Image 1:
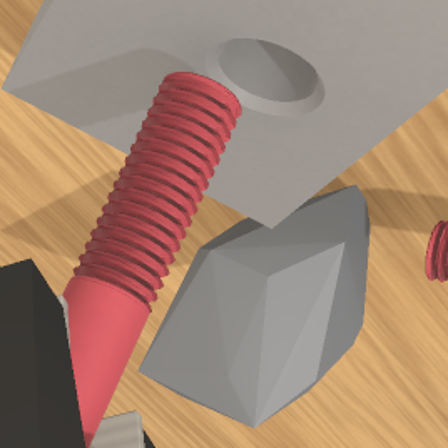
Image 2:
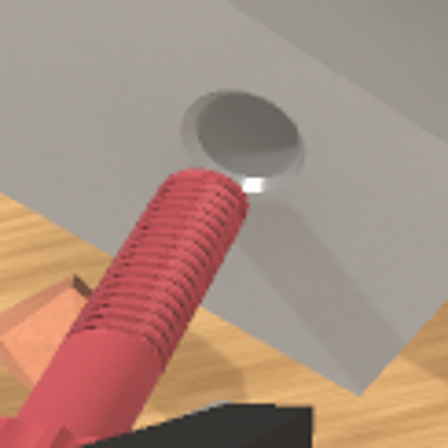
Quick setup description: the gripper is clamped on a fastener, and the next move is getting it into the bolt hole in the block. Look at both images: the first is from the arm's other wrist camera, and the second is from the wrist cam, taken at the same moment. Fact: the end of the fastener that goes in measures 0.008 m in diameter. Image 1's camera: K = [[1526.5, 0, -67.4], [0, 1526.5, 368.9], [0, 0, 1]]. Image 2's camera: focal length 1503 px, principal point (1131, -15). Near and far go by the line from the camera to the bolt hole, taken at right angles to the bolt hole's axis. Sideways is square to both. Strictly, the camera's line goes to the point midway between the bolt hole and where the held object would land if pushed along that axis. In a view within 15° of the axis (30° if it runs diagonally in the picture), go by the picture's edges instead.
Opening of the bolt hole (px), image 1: (264, 78)
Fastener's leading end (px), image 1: (203, 93)
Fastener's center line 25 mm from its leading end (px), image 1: (91, 335)
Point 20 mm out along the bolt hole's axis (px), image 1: (188, 260)
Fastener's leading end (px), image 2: (205, 199)
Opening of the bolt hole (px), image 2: (243, 142)
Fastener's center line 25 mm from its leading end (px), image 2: (90, 397)
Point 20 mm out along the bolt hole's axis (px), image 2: (130, 269)
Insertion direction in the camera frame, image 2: [-0.05, -0.44, 0.90]
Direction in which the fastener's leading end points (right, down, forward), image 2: [-0.14, -0.52, 0.84]
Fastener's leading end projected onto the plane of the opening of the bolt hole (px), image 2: (226, 175)
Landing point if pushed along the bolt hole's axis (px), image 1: (218, 58)
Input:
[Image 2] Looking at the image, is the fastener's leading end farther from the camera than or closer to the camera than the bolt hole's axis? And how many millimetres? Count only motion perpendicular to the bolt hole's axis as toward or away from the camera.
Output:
Farther, 4.5 mm
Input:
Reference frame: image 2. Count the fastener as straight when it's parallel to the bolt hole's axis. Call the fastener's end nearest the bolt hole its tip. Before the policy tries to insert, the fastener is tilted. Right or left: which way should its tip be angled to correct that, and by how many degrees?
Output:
Right, 8 degrees
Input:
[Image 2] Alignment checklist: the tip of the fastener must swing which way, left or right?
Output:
right
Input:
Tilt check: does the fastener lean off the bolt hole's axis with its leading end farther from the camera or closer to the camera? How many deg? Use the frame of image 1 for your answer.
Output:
Closer, 8 degrees
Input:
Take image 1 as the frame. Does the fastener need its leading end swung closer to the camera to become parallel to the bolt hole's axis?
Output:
No
